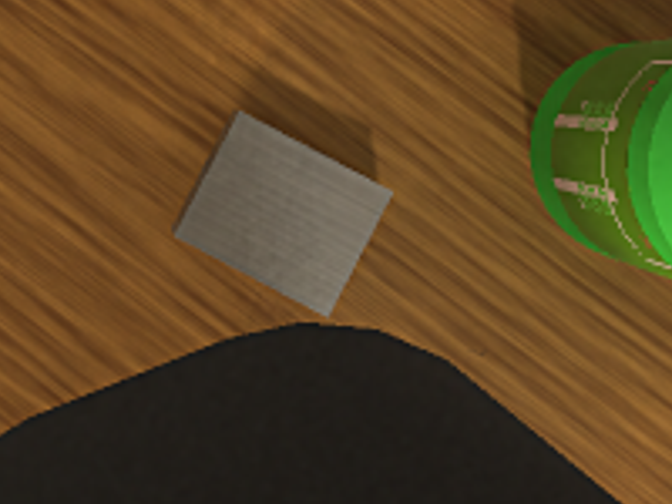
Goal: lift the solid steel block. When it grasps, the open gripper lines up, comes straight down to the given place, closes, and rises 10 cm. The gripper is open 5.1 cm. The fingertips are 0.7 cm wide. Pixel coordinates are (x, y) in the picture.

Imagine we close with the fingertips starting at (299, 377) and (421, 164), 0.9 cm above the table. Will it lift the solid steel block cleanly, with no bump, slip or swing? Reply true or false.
false
